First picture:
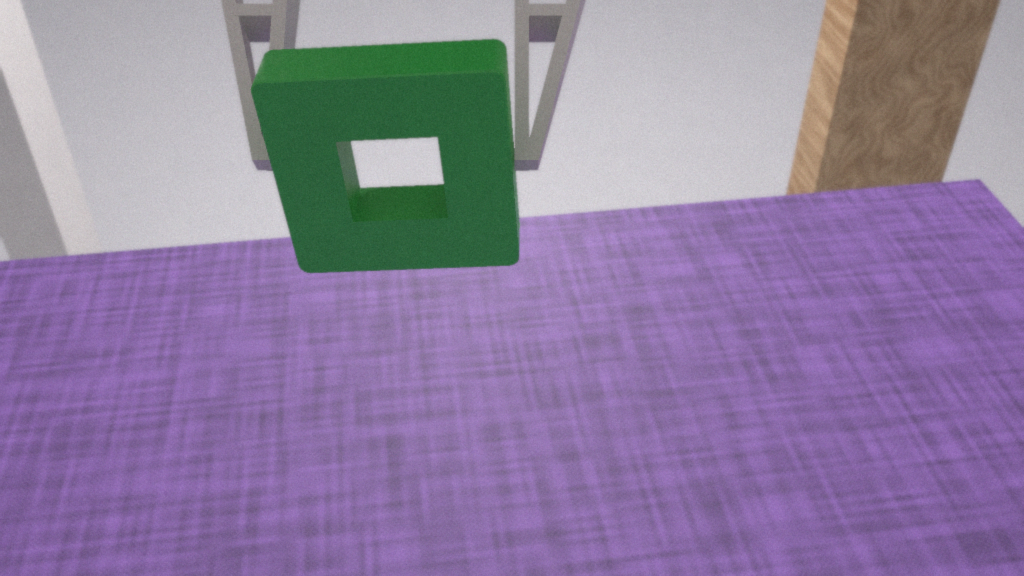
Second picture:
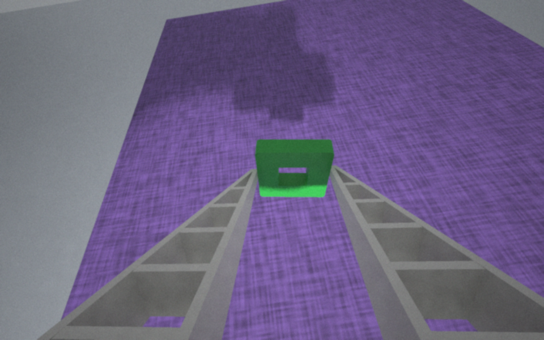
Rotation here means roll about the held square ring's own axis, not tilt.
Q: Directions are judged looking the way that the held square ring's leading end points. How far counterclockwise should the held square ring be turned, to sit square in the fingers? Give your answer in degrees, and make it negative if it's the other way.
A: 3
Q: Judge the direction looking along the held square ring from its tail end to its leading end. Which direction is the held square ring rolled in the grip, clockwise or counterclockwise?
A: Clockwise
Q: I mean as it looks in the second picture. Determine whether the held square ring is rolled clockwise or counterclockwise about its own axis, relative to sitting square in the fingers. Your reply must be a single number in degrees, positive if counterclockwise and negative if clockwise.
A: -3
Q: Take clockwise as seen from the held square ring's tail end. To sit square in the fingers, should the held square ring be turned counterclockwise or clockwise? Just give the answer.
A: Counterclockwise
